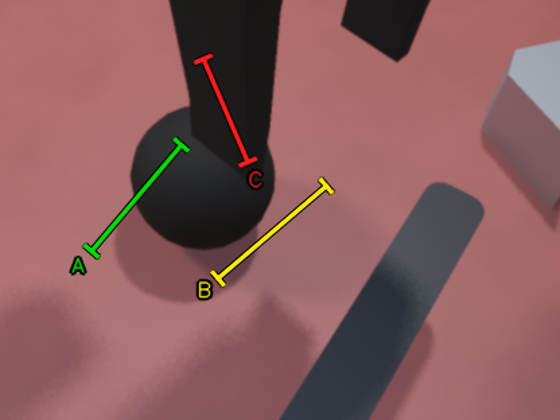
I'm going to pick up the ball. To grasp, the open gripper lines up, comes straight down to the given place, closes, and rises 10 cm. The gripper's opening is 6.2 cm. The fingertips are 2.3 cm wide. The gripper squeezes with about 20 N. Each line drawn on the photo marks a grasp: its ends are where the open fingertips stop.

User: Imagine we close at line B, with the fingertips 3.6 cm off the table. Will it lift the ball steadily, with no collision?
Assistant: No
